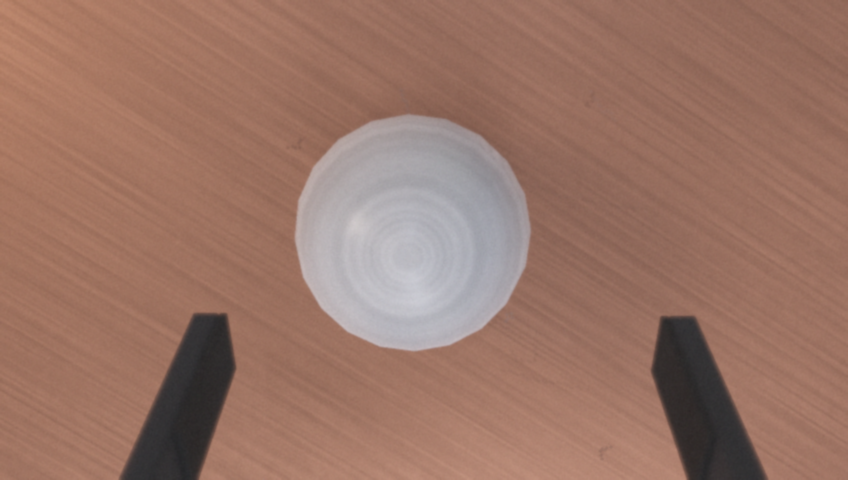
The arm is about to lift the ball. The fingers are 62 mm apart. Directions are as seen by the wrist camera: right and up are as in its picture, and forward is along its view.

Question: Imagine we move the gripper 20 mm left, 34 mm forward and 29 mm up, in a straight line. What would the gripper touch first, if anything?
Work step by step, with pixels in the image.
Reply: Path of the gripper's tip: (442, 342) to (330, 163)
Height above the table: 54 mm to 16 mm
After 37 mm, a finger hits the ball at (527, 224).
Answer: The ball

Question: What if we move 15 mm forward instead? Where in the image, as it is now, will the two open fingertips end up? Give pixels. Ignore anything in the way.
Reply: (253, 329) and (629, 332)

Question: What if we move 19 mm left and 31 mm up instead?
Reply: (105, 129) and (527, 129)

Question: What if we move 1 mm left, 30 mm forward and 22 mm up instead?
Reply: (265, 200) and (602, 201)

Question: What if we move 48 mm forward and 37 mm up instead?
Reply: (287, 133) and (588, 133)
